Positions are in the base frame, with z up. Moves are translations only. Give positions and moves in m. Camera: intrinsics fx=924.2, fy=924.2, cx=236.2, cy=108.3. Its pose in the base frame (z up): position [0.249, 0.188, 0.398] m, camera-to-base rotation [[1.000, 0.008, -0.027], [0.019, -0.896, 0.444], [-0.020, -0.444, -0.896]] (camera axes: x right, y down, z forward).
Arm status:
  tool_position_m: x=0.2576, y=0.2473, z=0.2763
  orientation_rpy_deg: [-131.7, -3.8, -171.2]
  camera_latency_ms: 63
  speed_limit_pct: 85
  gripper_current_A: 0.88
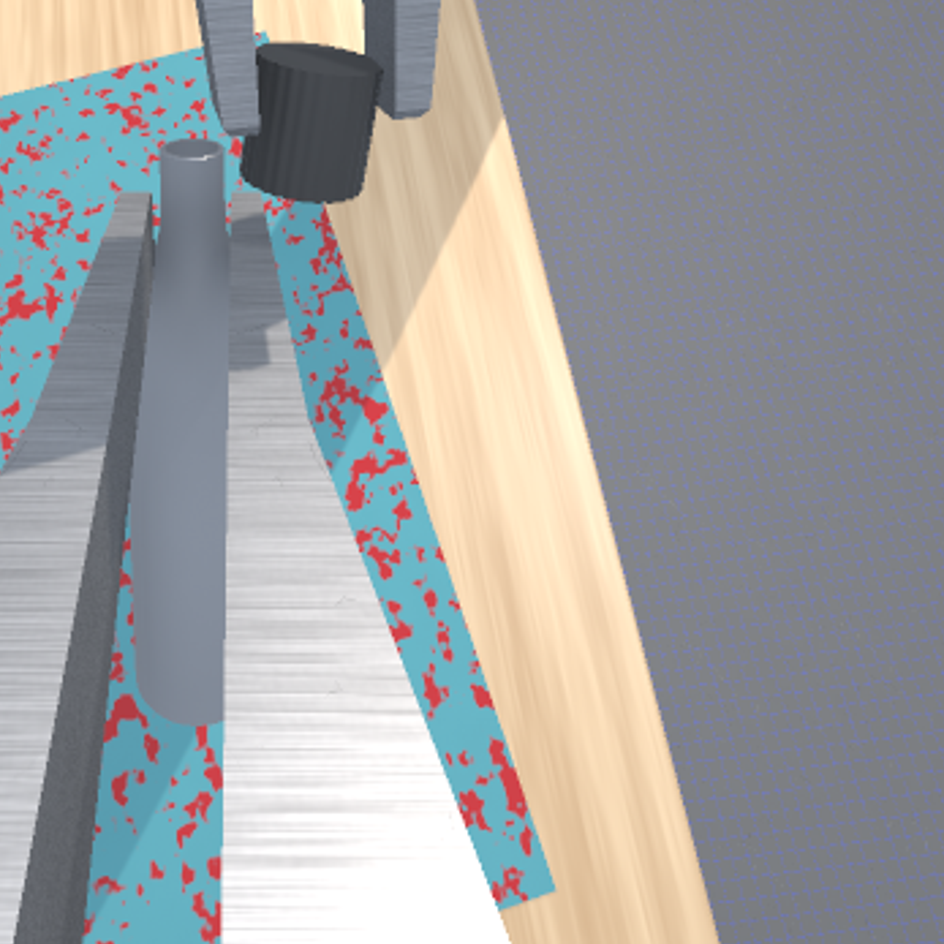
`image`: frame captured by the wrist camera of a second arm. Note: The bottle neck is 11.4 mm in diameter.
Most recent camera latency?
63 ms
